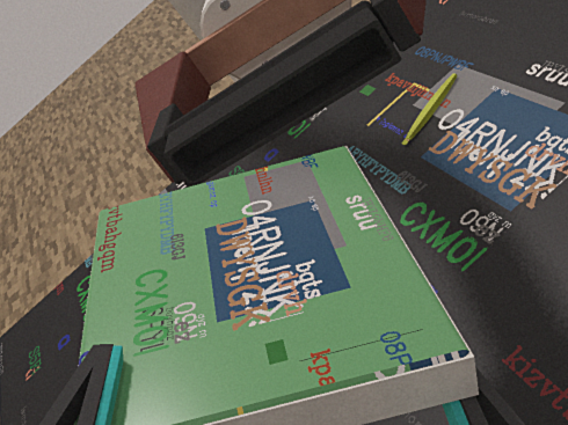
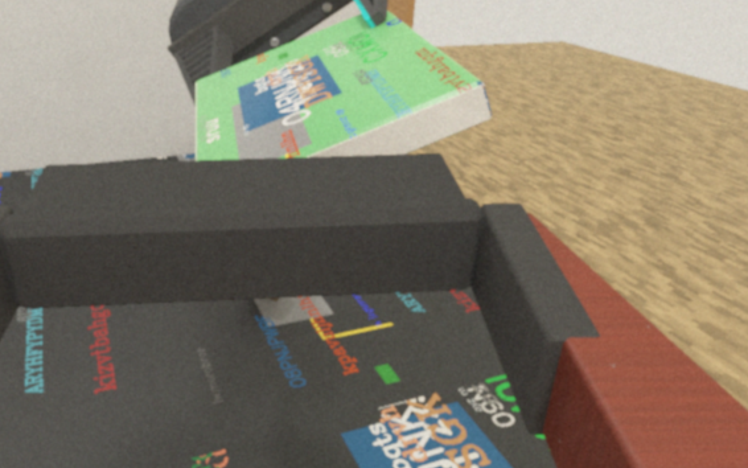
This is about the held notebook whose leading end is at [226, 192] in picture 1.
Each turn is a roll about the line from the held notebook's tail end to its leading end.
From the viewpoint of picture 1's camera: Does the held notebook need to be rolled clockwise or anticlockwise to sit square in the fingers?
clockwise
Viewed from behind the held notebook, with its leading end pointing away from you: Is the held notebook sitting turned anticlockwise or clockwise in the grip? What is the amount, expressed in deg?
14° anticlockwise
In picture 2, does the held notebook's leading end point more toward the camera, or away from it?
toward
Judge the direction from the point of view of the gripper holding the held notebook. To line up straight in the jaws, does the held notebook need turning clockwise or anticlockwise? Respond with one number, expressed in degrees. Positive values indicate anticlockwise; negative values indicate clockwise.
-14
